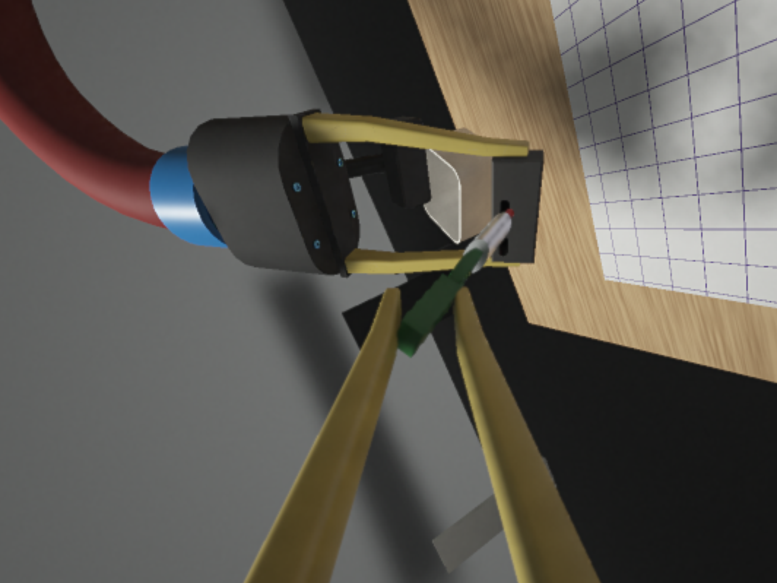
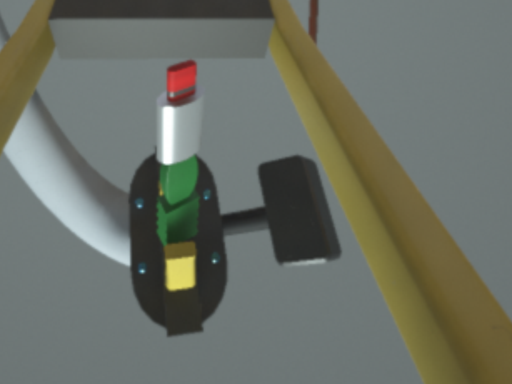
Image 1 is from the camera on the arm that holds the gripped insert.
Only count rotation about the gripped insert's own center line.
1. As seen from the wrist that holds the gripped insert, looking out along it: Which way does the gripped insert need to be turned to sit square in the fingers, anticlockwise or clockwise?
Anticlockwise

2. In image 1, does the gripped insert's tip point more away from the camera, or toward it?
Away

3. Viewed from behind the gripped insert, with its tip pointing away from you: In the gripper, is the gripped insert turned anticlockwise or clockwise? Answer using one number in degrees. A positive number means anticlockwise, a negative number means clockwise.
-21
